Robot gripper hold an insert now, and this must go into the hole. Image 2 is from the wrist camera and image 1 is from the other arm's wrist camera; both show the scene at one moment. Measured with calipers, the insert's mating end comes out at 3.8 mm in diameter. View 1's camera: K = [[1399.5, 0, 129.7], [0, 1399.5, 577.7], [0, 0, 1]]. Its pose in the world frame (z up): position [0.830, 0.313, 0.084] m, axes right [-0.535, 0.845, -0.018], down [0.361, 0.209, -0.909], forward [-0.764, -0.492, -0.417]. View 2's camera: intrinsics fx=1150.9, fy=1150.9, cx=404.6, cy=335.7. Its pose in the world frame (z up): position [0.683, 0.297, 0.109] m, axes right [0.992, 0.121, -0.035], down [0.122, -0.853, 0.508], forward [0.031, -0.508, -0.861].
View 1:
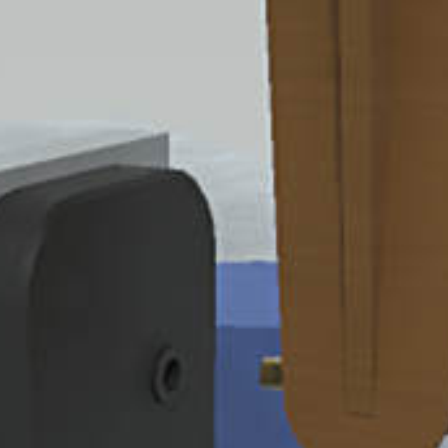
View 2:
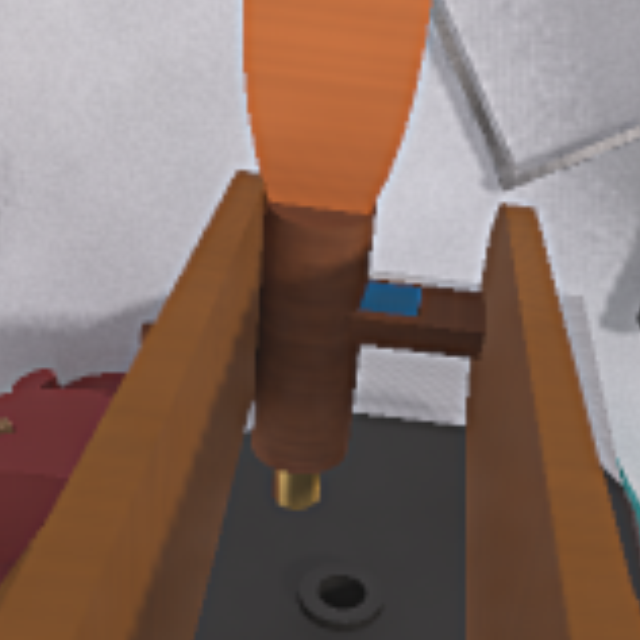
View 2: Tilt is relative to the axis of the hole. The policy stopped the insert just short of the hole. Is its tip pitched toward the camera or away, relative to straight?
Its tip is pitched away from the camera.
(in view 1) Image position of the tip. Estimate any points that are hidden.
[265, 372]
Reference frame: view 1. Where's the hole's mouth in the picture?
[172, 374]
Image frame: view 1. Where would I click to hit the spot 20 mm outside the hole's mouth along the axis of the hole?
[316, 398]
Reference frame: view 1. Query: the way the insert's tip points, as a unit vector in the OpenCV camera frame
[-0.84, -0.16, 0.52]
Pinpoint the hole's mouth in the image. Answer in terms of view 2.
[341, 591]
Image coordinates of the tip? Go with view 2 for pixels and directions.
[295, 494]
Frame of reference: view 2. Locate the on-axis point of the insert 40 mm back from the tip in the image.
[336, 25]
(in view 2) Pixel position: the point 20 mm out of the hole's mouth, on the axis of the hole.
[365, 405]
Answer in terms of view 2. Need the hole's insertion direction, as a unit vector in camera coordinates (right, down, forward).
[-0.12, 0.85, 0.51]
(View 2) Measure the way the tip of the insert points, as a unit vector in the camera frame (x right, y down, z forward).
[-0.12, 0.82, 0.56]
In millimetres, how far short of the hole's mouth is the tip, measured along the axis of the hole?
10.7 mm
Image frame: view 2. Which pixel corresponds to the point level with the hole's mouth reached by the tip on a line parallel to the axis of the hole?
[286, 590]
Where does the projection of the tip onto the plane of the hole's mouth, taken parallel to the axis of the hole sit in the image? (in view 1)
[191, 361]
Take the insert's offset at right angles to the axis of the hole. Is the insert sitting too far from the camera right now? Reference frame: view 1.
Yes
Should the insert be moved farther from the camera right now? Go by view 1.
No
